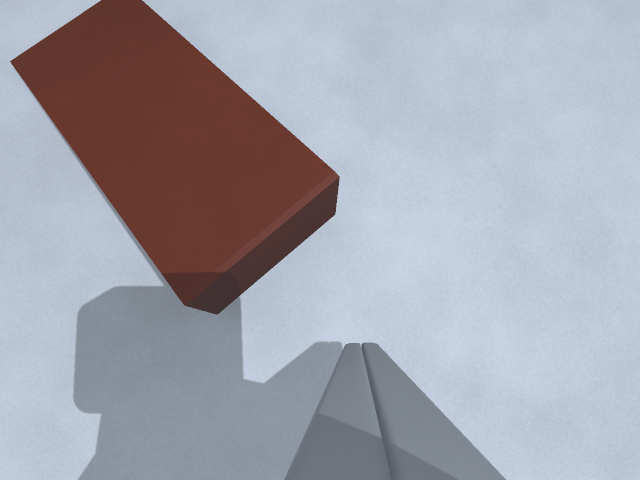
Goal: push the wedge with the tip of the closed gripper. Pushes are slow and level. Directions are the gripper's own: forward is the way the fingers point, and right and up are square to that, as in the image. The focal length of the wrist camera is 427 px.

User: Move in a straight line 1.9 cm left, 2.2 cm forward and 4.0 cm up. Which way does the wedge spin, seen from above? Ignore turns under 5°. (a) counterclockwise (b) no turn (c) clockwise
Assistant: a

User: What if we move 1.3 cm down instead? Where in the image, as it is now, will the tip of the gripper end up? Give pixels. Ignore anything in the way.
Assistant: (360, 394)

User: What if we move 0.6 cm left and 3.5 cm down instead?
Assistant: (337, 468)

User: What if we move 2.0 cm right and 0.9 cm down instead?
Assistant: (440, 380)

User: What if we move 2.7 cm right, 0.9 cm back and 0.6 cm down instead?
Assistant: (480, 389)

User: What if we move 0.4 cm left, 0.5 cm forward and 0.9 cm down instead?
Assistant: (344, 370)
